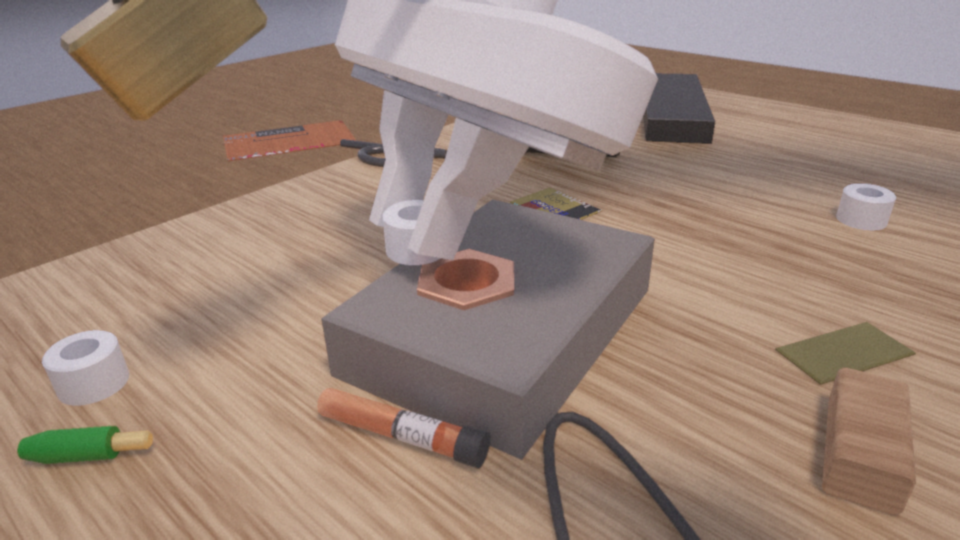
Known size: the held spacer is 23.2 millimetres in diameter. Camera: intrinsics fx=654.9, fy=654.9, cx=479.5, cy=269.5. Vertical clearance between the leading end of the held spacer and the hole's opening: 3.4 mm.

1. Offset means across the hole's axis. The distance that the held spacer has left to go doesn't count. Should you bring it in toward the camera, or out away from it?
In toward the camera
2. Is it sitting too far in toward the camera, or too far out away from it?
Too far out away from it
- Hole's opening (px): (466, 274)
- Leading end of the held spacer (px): (416, 249)
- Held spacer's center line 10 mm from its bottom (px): (415, 225)
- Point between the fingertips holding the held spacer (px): (410, 239)
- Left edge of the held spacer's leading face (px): (386, 250)
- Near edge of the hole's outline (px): (468, 291)
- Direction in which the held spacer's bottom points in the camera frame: [0.01, 0.85, 0.52]
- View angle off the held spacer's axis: 61°
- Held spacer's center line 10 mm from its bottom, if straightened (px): (414, 225)
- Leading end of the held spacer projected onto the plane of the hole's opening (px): (417, 257)
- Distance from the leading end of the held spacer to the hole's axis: 23.4 mm
